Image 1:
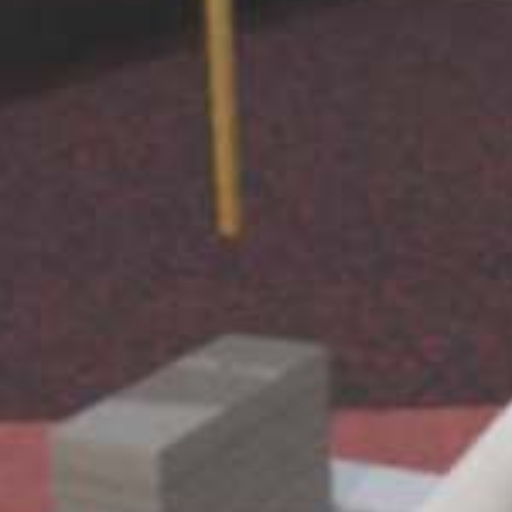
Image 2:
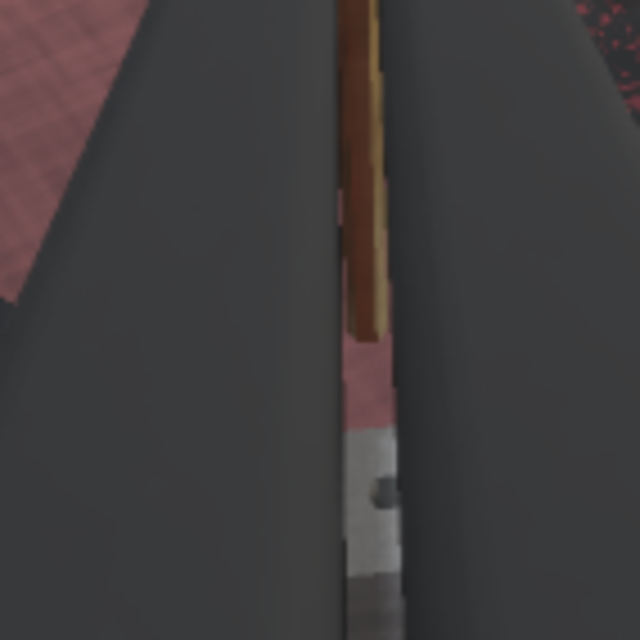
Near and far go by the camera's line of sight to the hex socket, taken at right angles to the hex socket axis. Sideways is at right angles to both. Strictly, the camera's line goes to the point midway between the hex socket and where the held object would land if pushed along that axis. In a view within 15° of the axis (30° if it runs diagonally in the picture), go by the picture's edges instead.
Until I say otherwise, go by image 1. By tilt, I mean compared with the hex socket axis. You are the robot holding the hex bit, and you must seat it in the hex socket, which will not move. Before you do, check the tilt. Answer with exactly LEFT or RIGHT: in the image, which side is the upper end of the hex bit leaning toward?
LEFT
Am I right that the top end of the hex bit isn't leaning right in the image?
Yes
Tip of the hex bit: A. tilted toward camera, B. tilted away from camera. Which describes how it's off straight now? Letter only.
B
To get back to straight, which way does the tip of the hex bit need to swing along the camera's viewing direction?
Toward the camera
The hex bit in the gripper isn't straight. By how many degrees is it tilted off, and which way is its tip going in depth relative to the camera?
4.3°, tip away from the camera
